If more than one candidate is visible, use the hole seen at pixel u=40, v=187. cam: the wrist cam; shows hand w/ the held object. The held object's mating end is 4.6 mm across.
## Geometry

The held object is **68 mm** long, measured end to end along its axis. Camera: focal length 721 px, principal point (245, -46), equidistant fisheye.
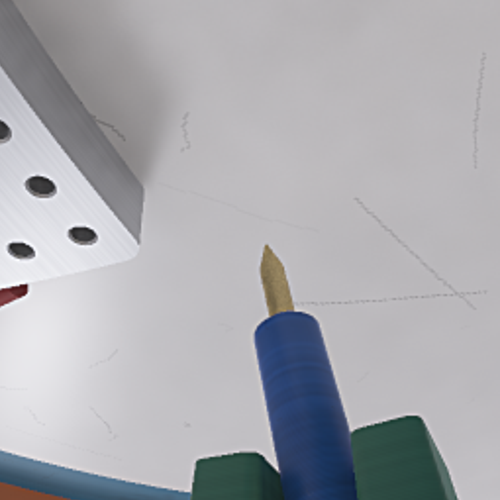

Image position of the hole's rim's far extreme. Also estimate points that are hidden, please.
(41, 196)
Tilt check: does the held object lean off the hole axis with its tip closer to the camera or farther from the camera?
Farther
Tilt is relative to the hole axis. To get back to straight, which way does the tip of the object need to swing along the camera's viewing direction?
Toward the camera
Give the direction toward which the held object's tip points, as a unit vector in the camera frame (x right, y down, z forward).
[-0.12, -0.31, 0.94]
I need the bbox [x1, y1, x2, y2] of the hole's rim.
[27, 177, 54, 196]
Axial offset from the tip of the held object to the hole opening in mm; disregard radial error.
5.2 mm
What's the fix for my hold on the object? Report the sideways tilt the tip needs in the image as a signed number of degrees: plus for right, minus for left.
4°
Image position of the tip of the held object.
(266, 245)
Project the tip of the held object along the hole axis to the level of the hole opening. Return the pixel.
(264, 225)
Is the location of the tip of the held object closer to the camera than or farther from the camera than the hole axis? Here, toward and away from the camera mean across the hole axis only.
Farther
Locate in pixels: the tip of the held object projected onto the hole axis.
(36, 207)
